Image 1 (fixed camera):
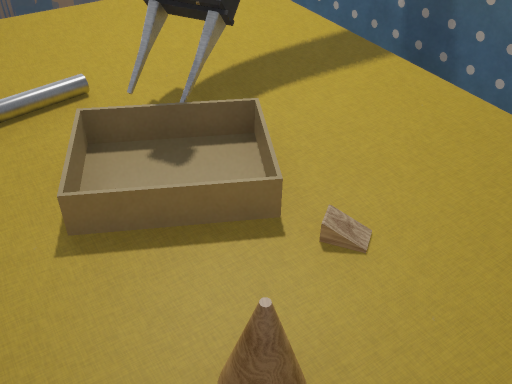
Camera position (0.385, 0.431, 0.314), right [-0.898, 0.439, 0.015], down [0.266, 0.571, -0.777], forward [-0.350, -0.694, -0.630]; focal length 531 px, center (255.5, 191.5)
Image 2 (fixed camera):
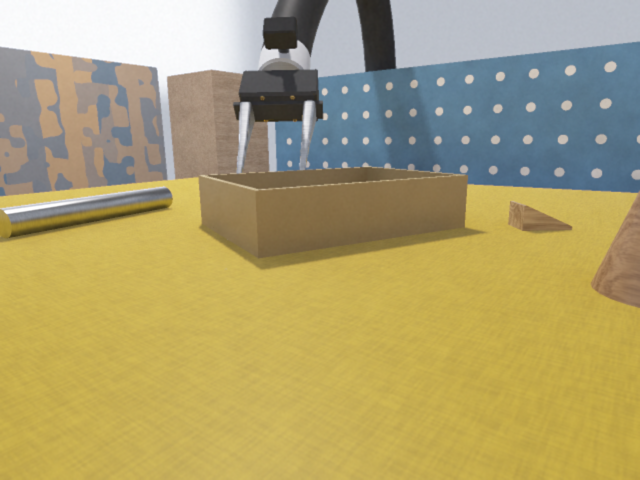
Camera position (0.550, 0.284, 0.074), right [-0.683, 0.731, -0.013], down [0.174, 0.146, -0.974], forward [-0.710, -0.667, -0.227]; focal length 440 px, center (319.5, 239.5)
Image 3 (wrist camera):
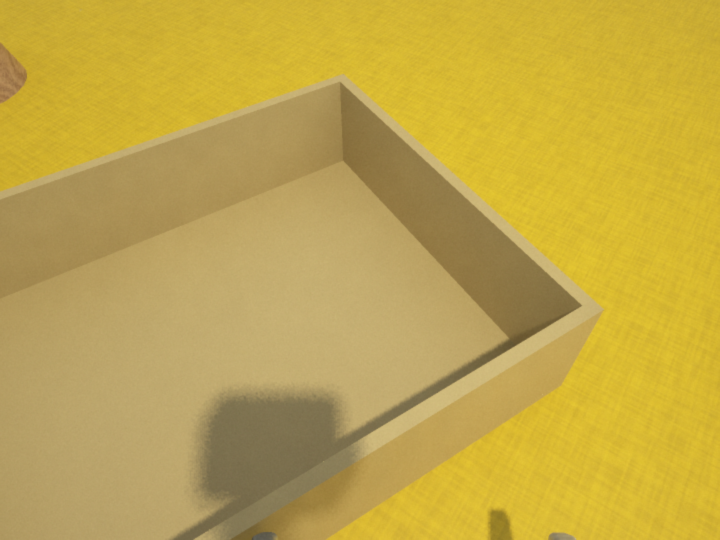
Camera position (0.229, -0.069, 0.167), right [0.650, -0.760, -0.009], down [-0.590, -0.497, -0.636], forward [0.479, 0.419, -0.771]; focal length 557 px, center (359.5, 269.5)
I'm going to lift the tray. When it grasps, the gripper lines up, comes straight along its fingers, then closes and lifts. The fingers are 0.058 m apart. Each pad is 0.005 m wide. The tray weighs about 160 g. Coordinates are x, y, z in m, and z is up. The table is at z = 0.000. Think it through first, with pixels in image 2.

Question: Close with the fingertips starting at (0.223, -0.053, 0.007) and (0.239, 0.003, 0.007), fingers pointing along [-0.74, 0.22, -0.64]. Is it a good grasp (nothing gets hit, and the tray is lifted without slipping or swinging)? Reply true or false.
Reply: Open fingertips: (299, 201) and (328, 208)
Their height above the table: 0.007 m
Way in: clear.
The fingers overlap it by 0.056 m from their tips.
Width at the pads: 0.004 m
Once gripped, the pads press on it head-on.
Weight: about 160 g
Center of mass: (327, 209)
The pads can hold that.
Answer: true
